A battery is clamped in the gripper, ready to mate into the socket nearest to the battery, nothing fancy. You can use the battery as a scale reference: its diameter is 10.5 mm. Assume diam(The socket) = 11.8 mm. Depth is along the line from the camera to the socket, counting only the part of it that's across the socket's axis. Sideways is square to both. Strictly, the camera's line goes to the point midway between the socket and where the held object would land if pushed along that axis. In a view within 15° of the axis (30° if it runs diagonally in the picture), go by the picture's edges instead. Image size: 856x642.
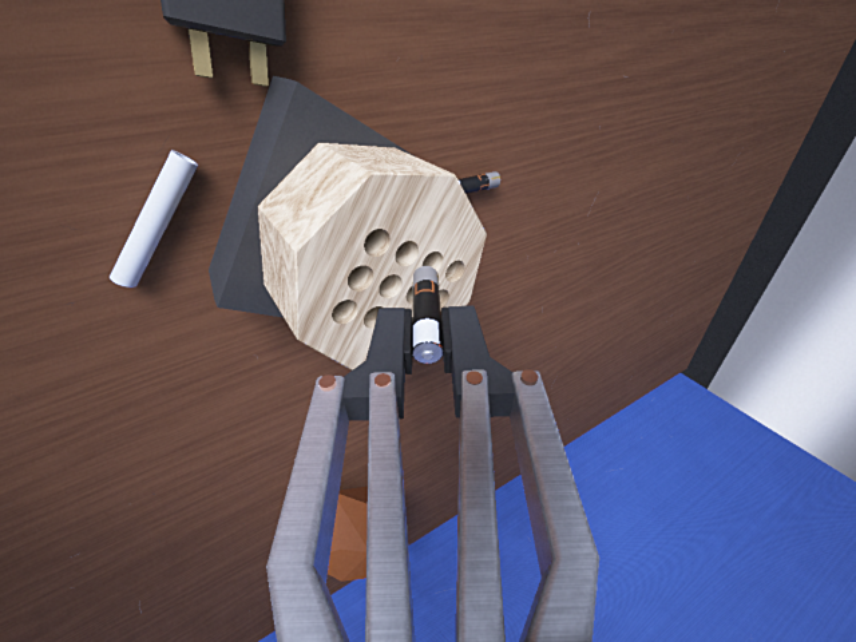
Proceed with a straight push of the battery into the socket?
No. Swing the battery's back end 25.5° up in the image and 21.8° away from the camera, pivoting on its tip. Move the battery 2.5 mm up in the image and 3.9 mm towards the camera. Then push it straight in.
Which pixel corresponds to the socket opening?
[407, 253]
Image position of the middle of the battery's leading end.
[425, 276]
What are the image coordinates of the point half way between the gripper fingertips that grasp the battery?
[426, 318]
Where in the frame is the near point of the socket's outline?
[398, 247]
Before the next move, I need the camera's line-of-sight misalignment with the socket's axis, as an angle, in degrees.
40.9°
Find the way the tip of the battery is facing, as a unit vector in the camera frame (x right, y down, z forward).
[-0.02, -0.66, 0.75]
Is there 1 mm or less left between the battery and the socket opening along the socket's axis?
no
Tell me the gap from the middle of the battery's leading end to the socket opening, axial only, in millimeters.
13.2 mm
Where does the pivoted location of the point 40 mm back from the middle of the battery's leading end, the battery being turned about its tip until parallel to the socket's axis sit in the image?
[490, 327]
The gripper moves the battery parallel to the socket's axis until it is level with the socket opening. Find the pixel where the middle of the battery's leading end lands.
[408, 262]
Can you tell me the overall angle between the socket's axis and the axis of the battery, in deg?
33.1°
